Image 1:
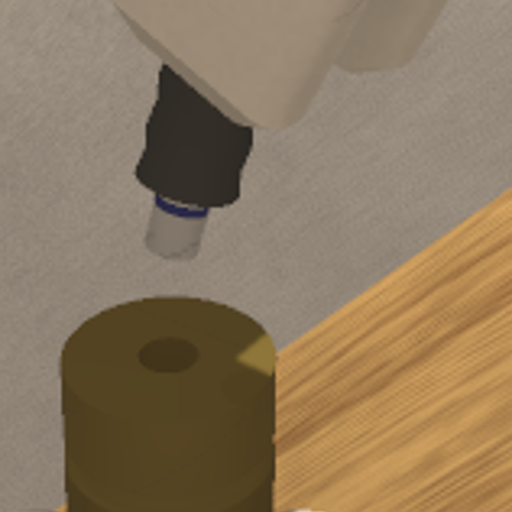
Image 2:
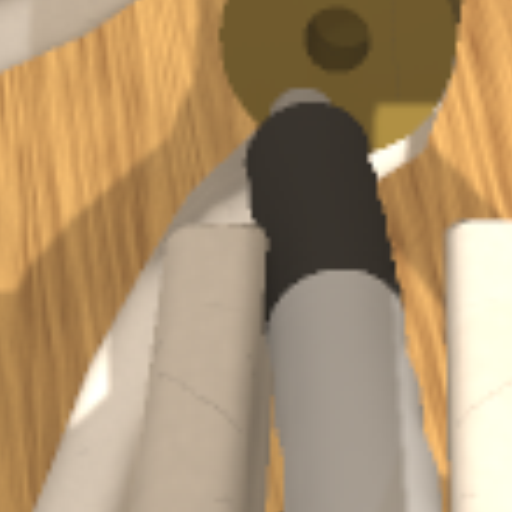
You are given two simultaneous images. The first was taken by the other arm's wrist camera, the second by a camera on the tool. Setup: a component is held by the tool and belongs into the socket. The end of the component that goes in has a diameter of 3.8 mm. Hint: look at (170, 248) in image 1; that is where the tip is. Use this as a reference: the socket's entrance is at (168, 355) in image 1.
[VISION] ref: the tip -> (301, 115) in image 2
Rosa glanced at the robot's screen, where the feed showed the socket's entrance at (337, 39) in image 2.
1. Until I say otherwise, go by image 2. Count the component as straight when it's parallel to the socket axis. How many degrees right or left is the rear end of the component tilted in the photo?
14° right.
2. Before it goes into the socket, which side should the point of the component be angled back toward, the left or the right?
It should be angled back toward the right.
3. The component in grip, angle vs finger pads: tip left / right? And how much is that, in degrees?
Left, 8°
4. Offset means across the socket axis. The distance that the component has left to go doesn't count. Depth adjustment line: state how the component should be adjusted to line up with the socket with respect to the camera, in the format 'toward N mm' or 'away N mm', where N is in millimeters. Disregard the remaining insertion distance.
toward 2 mm
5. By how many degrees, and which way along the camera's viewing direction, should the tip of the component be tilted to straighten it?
5° away from the camera
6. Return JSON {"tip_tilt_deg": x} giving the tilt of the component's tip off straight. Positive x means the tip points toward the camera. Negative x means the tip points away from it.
{"tip_tilt_deg": 5}
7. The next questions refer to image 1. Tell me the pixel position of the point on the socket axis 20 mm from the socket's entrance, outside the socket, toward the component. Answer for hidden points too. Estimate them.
(164, 99)
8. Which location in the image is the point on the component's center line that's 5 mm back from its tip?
(187, 181)
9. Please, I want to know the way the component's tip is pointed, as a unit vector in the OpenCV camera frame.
[-0.24, 0.95, 0.22]
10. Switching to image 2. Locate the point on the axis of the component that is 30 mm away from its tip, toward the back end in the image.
(356, 456)
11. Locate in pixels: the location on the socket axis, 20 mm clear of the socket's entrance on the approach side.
(299, 164)
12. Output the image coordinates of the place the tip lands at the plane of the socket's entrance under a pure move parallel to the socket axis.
(319, 59)
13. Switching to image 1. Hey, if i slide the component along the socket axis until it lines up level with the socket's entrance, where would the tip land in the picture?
(172, 369)
